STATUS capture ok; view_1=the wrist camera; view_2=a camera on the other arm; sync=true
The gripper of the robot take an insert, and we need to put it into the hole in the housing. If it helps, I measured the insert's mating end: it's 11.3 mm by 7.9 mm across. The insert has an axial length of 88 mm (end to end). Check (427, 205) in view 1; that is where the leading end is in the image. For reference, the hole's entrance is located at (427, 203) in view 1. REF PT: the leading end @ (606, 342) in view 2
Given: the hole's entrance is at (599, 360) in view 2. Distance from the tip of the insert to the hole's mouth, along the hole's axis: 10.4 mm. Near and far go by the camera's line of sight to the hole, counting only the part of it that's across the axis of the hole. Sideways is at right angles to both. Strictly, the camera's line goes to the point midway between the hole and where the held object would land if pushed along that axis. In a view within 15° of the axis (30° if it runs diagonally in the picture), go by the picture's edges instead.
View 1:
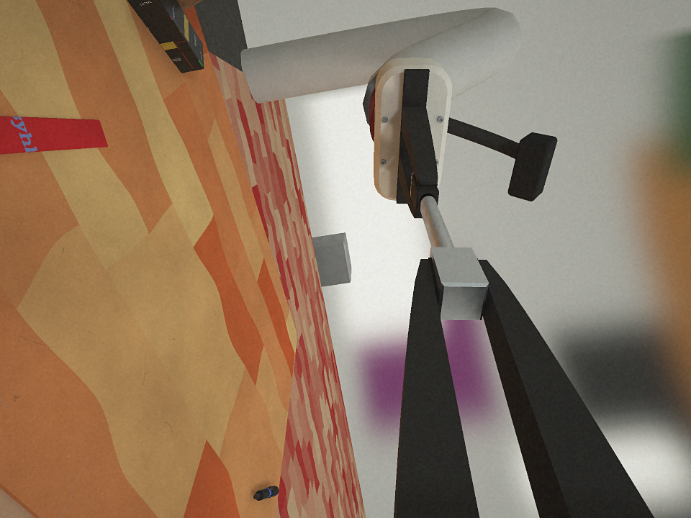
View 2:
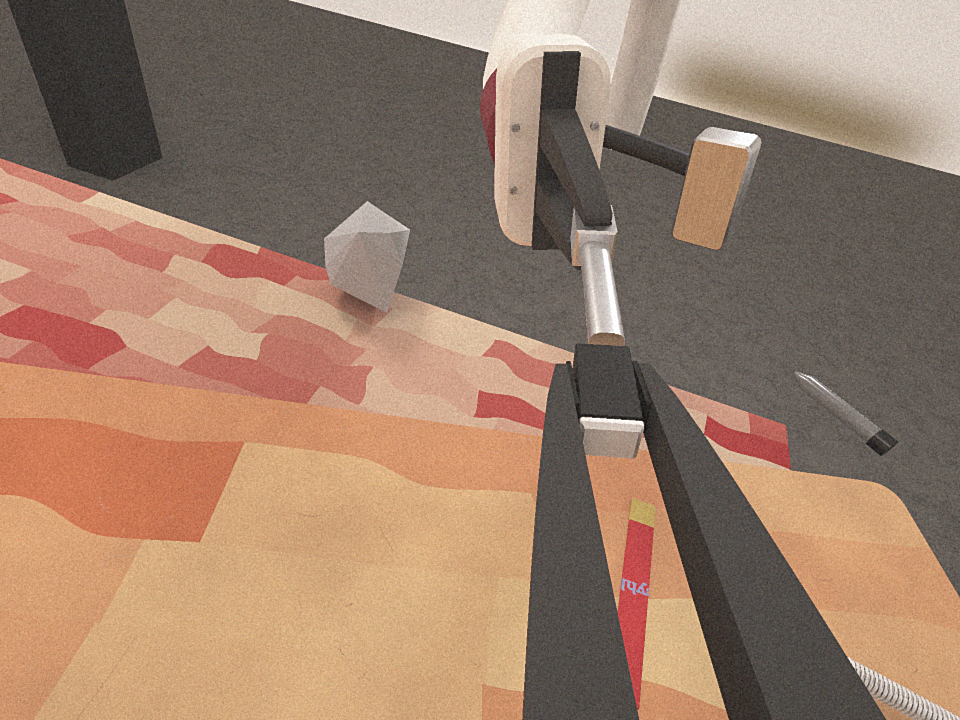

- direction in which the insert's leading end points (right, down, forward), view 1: [0.04, -0.49, 0.87]
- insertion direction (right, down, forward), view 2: [-0.10, 0.62, -0.78]

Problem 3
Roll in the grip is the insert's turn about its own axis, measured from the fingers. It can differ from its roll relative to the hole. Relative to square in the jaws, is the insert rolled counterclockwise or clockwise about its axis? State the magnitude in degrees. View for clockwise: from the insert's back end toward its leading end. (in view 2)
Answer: 0 degrees
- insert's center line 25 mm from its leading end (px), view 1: (434, 225)
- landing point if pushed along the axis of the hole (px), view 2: (609, 364)

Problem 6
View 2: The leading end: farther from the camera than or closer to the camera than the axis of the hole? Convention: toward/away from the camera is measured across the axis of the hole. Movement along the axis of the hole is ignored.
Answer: farther

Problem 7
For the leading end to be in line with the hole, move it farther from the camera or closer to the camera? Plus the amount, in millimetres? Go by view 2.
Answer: 1.8 mm closer
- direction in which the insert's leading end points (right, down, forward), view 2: [-0.10, 0.62, -0.78]

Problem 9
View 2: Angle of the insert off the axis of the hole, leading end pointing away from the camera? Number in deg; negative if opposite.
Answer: 0
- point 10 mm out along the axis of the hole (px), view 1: (429, 210)

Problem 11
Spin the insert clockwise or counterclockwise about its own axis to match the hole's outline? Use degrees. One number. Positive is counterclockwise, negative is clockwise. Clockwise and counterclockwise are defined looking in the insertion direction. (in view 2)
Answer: 0
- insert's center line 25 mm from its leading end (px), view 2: (600, 299)
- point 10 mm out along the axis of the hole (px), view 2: (597, 340)
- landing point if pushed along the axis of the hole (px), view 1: (425, 198)
